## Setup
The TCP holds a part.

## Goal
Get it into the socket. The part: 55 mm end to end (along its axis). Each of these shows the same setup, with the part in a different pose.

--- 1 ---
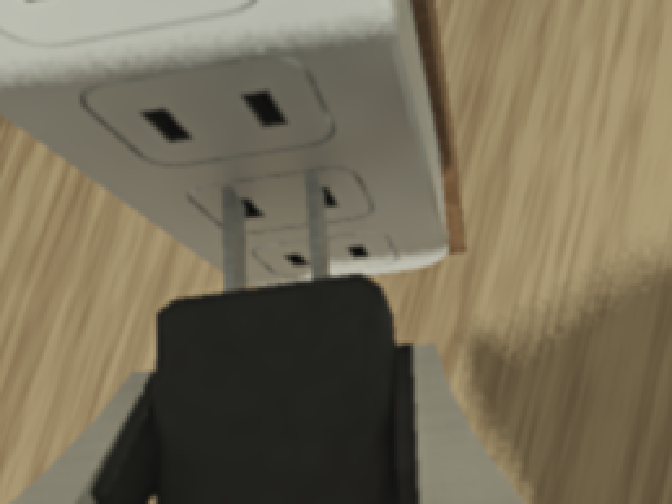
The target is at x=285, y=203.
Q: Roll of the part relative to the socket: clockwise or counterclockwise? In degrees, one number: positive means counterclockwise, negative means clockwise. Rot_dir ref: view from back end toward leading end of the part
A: -2

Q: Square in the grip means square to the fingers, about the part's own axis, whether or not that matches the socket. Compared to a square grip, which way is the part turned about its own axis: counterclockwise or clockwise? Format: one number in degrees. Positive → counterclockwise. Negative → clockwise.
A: 3

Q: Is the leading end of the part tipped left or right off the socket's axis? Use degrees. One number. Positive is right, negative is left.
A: 0

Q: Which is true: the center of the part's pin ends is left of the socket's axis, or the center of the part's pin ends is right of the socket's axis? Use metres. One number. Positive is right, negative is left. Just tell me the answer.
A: -0.002

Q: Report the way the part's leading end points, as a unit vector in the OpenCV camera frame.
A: [-0.08, -0.95, 0.30]

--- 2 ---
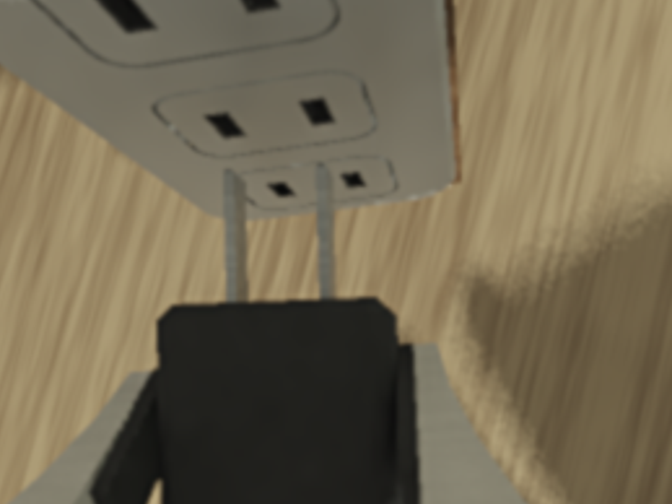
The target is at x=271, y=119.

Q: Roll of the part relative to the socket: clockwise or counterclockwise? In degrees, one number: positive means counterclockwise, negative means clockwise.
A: -3

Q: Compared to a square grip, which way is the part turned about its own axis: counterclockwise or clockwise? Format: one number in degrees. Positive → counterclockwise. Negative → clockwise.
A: 0

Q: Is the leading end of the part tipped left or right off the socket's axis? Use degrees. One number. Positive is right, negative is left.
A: 3

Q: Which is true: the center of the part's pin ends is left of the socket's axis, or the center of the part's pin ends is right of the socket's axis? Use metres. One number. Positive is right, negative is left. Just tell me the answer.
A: 0.001

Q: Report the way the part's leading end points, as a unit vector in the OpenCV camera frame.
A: [-0.03, -1.00, 0.02]

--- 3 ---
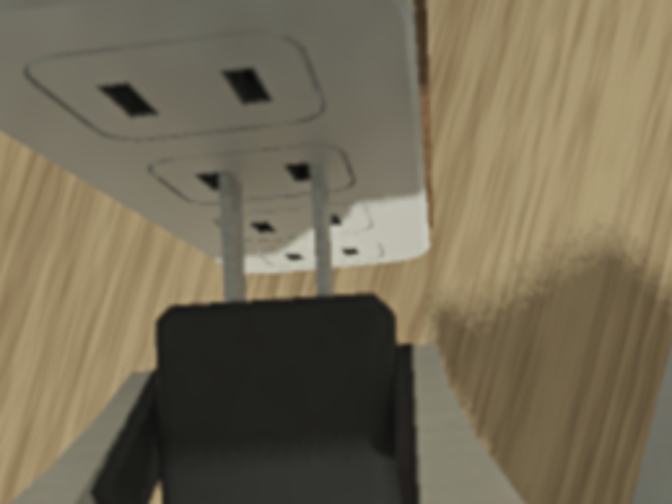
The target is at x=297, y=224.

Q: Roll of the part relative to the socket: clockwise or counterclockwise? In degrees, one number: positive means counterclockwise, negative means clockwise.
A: 0

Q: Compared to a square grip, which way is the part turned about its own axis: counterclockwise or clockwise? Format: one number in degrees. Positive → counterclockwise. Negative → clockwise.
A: 0

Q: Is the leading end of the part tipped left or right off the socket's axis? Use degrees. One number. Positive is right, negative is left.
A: 1

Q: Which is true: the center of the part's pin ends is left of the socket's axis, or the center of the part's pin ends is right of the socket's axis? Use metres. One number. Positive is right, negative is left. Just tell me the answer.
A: -0.003

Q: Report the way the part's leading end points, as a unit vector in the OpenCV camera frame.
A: [-0.05, -1.00, 0.05]

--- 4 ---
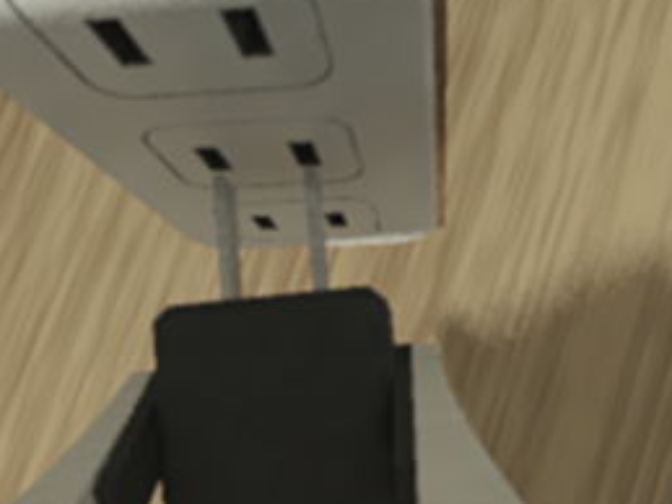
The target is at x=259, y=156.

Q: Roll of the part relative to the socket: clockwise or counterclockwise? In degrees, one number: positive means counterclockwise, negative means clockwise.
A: -1

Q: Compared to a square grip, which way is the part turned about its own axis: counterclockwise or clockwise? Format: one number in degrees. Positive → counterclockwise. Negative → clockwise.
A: -1

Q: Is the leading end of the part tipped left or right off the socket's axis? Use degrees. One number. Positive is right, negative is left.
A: -4

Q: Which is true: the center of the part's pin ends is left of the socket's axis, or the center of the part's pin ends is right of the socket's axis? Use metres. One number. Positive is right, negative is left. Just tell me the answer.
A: 0.001

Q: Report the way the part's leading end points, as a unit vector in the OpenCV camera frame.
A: [-0.09, -0.99, 0.11]

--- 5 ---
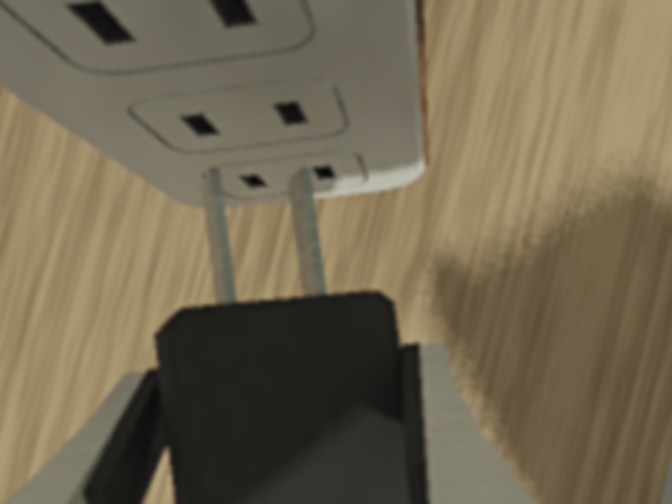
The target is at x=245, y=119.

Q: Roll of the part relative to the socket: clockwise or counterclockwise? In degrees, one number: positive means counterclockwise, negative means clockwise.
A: -29

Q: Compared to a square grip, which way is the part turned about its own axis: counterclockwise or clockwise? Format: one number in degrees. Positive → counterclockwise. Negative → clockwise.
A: -29

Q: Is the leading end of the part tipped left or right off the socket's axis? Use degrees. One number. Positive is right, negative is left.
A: -3

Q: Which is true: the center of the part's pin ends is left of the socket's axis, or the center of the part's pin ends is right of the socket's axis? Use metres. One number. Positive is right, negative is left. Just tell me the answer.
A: 0.001

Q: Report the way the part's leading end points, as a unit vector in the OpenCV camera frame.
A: [-0.14, -0.99, 0.05]

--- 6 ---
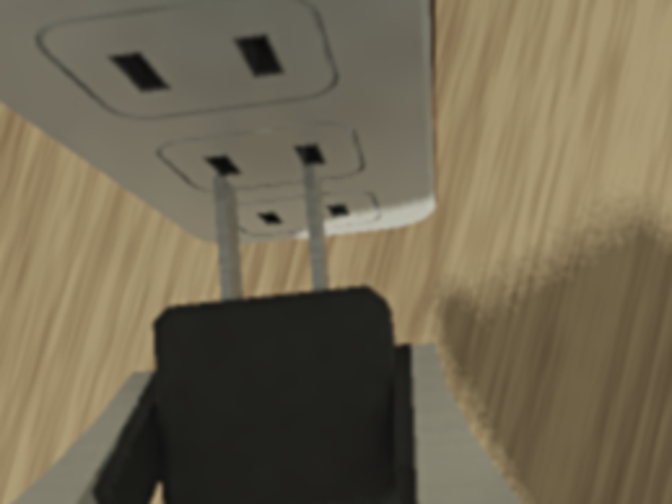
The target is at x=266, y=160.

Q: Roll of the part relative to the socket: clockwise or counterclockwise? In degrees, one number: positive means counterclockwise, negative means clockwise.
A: 0

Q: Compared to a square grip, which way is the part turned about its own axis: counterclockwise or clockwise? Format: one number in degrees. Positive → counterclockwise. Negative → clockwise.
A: 0

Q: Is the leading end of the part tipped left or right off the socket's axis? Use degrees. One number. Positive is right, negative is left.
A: 0

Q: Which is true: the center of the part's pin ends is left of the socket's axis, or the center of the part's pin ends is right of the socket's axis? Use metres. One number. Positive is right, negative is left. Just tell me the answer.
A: 0.000

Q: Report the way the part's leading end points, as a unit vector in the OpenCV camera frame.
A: [-0.09, -0.99, 0.11]

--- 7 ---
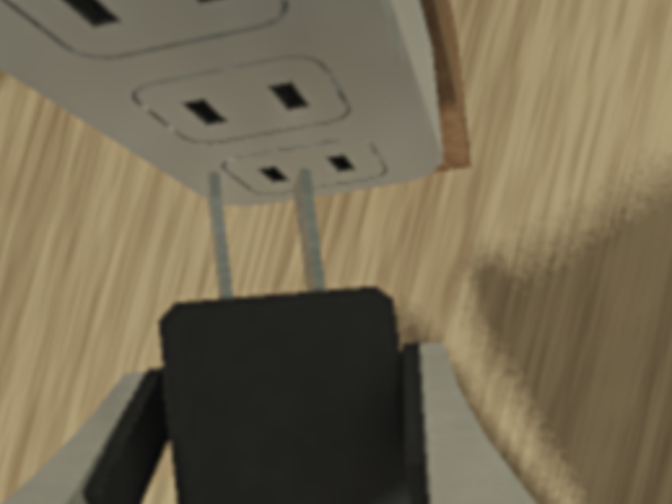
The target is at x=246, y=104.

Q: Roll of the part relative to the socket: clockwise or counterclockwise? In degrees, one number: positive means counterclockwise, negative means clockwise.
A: -28

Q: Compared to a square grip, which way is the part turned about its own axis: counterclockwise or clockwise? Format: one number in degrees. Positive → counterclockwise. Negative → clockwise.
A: -21

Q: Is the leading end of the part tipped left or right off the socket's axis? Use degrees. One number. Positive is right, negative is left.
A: -3

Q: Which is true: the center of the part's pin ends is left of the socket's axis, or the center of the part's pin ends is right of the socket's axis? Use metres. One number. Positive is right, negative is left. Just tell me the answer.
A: 0.001

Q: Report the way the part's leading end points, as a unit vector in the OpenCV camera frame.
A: [-0.14, -0.98, 0.12]

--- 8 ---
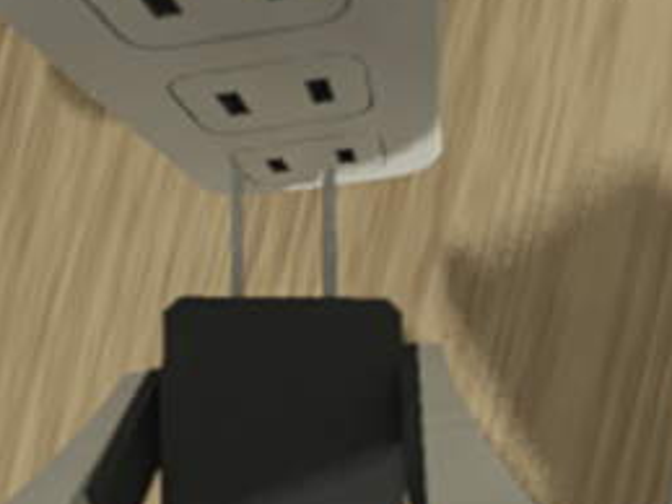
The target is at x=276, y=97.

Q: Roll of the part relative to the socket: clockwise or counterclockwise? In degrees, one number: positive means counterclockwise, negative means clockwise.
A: -14

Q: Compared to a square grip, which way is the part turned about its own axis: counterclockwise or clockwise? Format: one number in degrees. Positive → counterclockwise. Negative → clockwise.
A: -14

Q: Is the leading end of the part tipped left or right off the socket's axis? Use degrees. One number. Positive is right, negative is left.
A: 6

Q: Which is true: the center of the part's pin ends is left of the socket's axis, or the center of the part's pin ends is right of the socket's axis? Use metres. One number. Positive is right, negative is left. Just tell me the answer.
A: 0.000

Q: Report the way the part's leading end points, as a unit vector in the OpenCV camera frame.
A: [-0.01, -1.00, 0.08]
